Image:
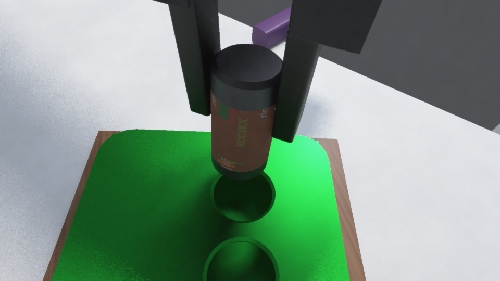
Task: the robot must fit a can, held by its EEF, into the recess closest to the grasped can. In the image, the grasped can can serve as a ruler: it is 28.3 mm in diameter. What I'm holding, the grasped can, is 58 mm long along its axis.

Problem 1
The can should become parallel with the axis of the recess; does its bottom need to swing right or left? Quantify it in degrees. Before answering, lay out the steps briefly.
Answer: Bottom at x=239, y=159
50 mm back along its center line: x=247, y=79
If it were straight, that would be at x=242, y=86
The difference has a component of 4.4 px right
At about 2.61 px/mm, that's 4.4 / 2.61 = 1.7 mm
Its top leans asin(1.7 / 50) = 2° that way, so its bottom points left
Answer: Right, 2 degrees
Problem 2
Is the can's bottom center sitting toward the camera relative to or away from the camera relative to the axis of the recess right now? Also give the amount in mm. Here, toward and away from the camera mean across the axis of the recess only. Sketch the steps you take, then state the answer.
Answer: Bottom at x=239, y=159, recess at x=243, y=191
Gap along the axis ≈ 13.5 mm
Pushed straight in, it lands at x=238, y=173
Its miss has a component of 18.6 px away from the camera
Scale that way ≈ 1.66 px/mm
Offset = 18.6 / 1.66 = 11.2 mm
Answer: Away, 11.2 mm
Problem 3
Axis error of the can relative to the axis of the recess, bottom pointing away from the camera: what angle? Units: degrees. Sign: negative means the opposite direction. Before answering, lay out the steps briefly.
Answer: If it were straight, the can would be seen about 33° from end-on
It's seen about 38° from end-on
Its top leans 38 - 33 = 5° away from the camera, so its bottom points toward the camera
Answer: -5
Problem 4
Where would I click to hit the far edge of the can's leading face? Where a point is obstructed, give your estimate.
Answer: x=240, y=141
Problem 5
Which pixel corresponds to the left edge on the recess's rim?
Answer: x=213, y=190
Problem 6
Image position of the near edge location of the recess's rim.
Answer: x=241, y=220
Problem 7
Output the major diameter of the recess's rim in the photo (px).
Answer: 59 px
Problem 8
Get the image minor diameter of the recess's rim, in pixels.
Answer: 53 px
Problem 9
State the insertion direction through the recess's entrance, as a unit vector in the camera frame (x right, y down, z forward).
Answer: [-0.05, 0.60, 0.80]
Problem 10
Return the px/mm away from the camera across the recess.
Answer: 1.7
